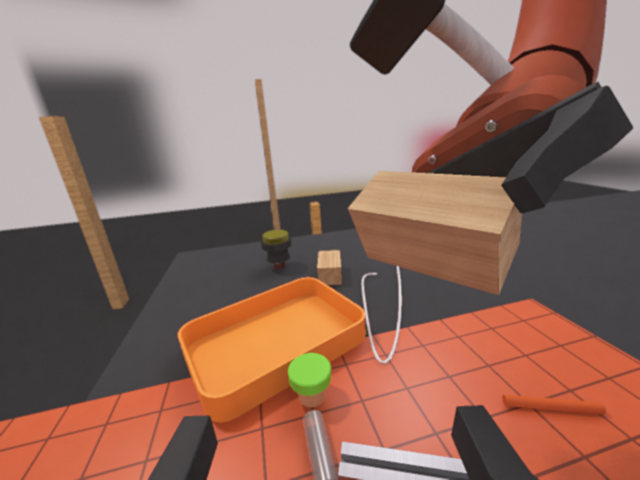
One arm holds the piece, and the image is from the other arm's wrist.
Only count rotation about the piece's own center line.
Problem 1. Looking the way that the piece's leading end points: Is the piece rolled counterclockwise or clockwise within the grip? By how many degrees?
counterclockwise, 32 degrees
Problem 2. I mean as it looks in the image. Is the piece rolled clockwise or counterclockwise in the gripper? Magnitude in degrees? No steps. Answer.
clockwise, 32 degrees
